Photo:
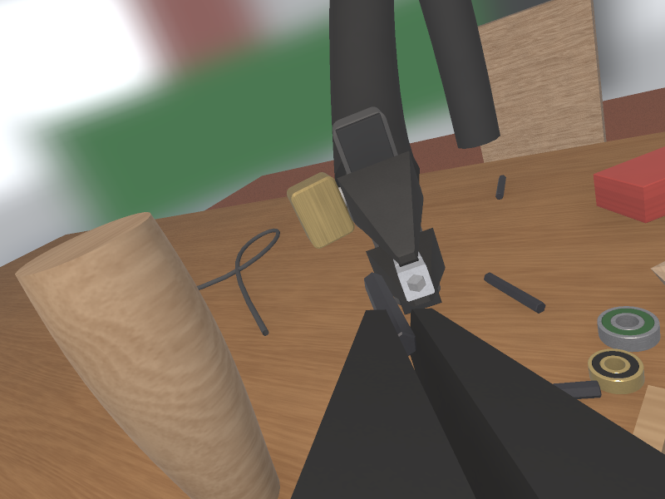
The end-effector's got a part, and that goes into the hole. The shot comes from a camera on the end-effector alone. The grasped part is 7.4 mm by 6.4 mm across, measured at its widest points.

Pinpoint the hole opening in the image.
[416, 283]
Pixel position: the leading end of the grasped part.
[373, 281]
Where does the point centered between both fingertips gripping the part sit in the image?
[397, 330]
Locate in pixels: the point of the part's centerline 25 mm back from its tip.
[385, 307]
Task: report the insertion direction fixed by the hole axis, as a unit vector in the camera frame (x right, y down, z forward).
[0.04, -0.26, 0.96]
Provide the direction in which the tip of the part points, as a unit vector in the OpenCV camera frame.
[-0.07, -0.24, 0.97]
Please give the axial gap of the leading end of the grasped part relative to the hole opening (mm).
14.8
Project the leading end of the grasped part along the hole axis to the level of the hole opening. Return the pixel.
[371, 268]
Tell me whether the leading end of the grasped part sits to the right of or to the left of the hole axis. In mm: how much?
15.4 mm left
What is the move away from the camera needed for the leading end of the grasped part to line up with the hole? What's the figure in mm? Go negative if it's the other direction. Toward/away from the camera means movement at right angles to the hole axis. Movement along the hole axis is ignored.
+10.3
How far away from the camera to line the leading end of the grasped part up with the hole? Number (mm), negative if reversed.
+10.3
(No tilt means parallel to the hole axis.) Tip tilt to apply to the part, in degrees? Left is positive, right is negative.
-6°
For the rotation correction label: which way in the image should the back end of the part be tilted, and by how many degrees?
Left, 6°
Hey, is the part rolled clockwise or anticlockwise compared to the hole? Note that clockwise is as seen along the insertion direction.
clockwise
